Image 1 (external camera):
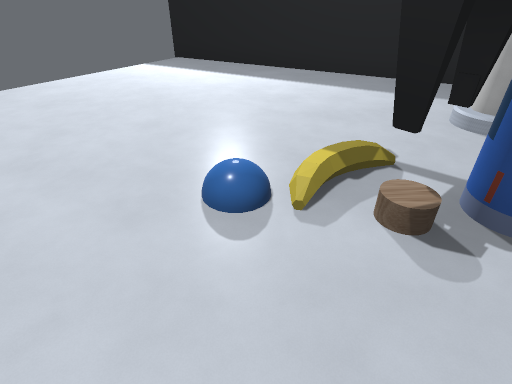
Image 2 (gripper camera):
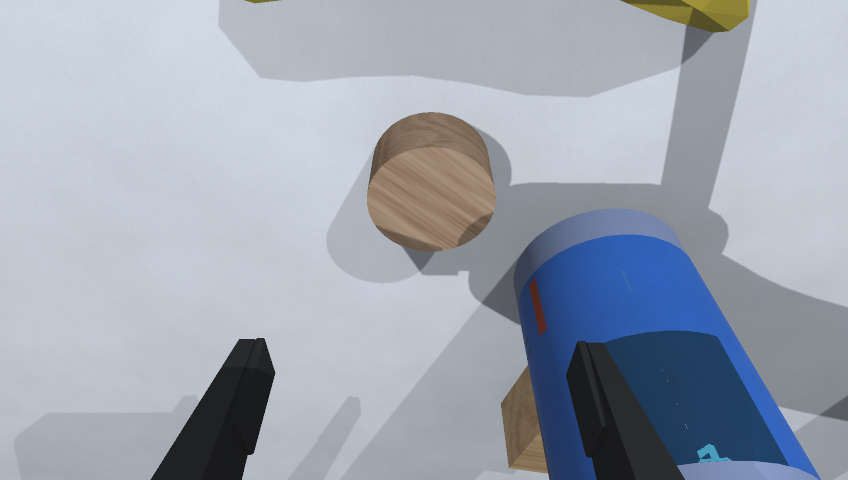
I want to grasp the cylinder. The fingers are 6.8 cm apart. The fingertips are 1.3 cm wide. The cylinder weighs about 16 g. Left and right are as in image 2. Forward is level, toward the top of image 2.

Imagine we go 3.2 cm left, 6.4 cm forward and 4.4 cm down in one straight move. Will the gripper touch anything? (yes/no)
no
